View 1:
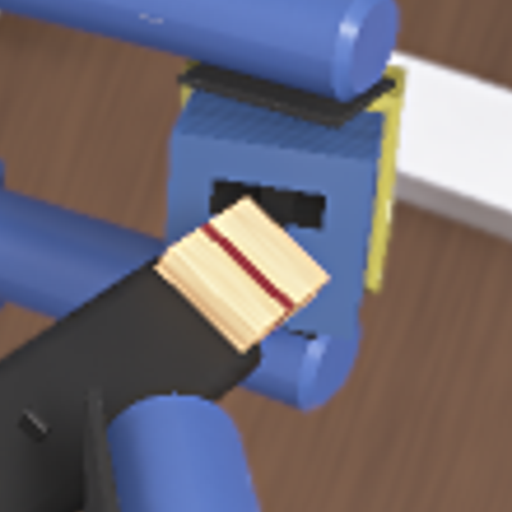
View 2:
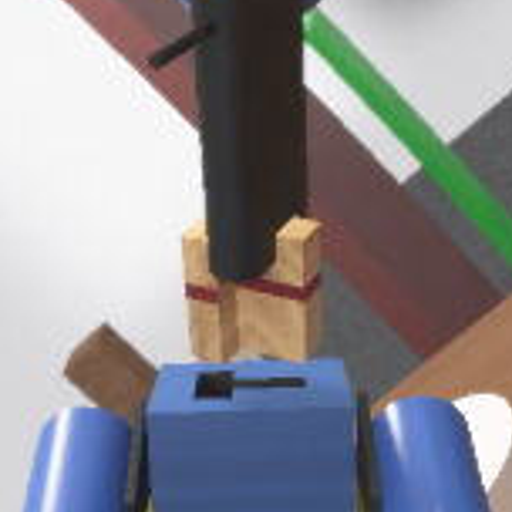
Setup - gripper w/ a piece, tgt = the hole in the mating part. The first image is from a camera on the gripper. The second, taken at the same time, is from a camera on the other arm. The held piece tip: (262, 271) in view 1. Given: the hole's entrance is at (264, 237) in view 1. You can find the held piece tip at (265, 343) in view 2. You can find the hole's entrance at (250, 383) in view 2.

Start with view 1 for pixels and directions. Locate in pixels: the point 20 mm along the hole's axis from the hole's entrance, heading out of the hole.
(230, 335)

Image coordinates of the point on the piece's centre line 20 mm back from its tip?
(153, 351)

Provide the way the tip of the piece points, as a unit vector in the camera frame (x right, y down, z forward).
[0.63, -0.47, 0.62]

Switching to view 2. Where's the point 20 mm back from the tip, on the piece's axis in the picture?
(256, 171)

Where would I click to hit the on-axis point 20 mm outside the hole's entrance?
(244, 194)

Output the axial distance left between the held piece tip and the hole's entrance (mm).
4.2

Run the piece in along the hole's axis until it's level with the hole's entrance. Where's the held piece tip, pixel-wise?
(266, 381)

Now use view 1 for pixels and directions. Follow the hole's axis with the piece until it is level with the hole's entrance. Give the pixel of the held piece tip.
(268, 252)

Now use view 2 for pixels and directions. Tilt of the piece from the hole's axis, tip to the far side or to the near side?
Far side

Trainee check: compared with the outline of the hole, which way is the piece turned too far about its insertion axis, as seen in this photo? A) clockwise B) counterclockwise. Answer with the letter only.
A

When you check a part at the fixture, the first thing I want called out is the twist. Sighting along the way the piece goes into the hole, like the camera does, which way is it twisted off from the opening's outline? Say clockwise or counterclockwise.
clockwise

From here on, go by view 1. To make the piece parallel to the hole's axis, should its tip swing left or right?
Left
